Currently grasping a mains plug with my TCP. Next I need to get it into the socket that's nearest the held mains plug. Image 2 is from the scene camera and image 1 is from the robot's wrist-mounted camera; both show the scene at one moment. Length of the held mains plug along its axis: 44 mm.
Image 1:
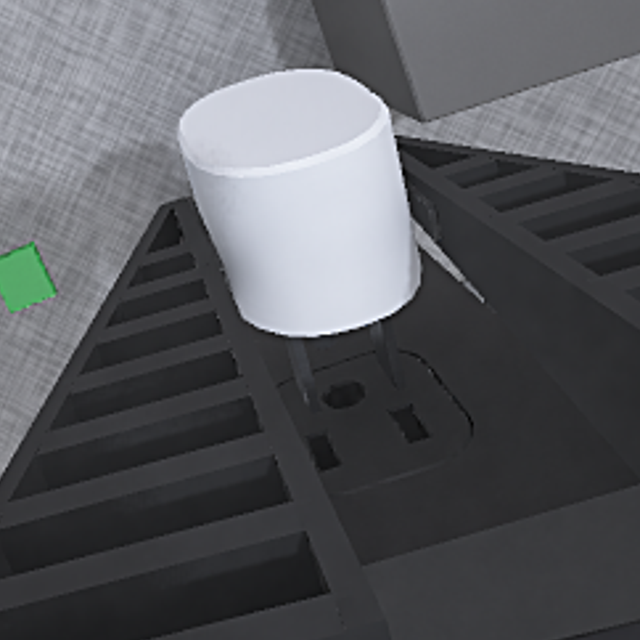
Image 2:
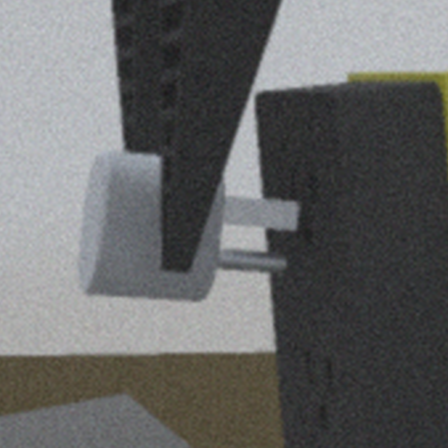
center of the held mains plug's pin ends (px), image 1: (337, 365)
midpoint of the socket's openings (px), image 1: (354, 415)
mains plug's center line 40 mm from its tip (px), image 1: (279, 140)
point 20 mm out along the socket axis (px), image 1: (303, 294)
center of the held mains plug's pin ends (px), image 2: (288, 238)
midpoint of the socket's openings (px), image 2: (304, 206)
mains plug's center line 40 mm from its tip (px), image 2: (111, 223)
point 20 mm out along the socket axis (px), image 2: (220, 218)
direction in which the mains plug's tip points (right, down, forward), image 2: [0.90, 0.13, 0.41]
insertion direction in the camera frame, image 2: [0.86, -0.09, 0.50]
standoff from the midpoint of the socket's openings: 0.004 m
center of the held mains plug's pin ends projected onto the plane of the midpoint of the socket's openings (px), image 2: (305, 235)
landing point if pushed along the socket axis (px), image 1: (347, 389)
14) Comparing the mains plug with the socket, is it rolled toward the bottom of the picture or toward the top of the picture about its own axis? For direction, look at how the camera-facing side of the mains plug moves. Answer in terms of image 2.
up
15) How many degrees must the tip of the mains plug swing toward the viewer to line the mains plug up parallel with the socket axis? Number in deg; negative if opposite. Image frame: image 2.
-4
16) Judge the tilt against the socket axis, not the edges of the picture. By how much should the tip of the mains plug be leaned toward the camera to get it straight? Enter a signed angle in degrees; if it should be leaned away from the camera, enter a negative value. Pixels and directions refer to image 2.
-4°
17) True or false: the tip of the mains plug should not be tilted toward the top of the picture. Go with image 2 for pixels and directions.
False
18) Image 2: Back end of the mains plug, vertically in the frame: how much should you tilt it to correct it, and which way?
13°, down
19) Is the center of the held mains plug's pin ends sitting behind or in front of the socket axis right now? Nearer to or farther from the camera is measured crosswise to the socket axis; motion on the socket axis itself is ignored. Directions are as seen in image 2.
behind
